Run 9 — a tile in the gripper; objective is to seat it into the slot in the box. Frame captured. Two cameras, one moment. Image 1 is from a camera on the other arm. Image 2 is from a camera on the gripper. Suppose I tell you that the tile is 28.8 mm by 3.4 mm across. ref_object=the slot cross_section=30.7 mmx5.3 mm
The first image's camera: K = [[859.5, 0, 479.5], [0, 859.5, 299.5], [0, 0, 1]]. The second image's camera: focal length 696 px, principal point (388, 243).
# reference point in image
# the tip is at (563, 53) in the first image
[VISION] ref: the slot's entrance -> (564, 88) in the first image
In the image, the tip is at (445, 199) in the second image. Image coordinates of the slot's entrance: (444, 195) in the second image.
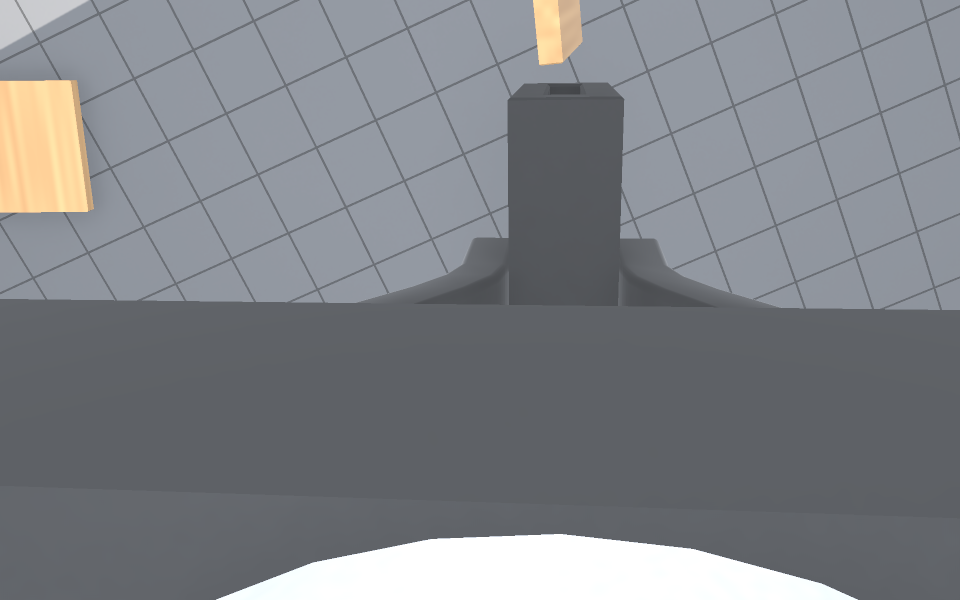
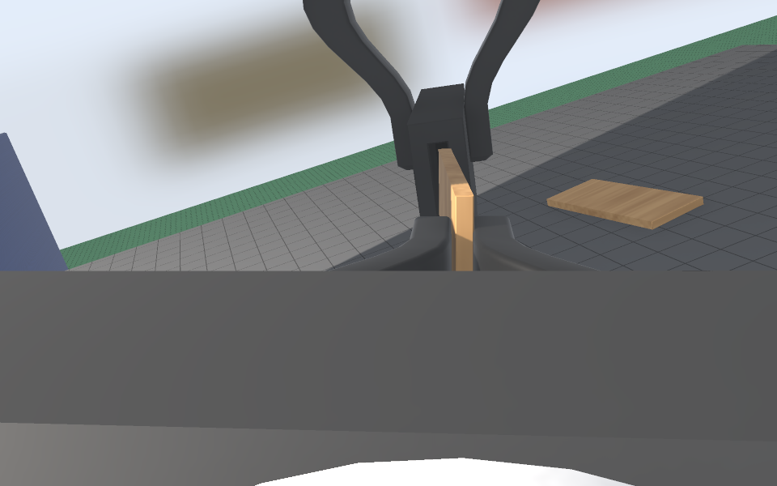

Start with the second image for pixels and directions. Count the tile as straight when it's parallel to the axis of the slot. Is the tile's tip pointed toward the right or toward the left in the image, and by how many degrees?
Toward the left, 4.4°
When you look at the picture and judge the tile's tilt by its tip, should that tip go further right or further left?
The tip should go further right.
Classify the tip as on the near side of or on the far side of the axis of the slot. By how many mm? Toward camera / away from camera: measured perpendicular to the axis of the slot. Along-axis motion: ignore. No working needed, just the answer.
near side, 0.4 mm
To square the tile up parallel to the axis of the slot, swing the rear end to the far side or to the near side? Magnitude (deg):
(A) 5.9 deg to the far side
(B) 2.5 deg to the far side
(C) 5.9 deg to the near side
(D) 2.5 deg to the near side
A
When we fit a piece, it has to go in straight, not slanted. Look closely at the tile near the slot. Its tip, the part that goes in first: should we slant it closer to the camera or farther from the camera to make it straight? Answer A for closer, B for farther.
A
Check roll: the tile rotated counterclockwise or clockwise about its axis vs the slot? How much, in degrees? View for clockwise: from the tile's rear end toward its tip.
clockwise, 6.7 deg
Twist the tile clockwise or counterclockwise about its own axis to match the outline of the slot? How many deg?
counterclockwise, 6.7 deg
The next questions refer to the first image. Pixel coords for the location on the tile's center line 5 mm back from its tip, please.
(560, 20)
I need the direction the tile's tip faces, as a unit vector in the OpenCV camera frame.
[0.12, 0.93, 0.35]
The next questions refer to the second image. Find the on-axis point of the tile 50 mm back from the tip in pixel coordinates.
(458, 247)
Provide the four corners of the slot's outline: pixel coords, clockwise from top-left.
(428, 144), (447, 142), (460, 243), (442, 245)
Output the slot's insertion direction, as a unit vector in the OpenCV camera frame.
[0.11, -0.35, 0.93]
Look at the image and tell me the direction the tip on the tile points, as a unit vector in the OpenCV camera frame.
[0.02, -0.26, 0.96]
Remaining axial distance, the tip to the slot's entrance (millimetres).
5.5 mm
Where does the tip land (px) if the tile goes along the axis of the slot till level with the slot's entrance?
(445, 194)
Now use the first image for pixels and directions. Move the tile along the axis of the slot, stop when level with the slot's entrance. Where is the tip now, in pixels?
(562, 88)
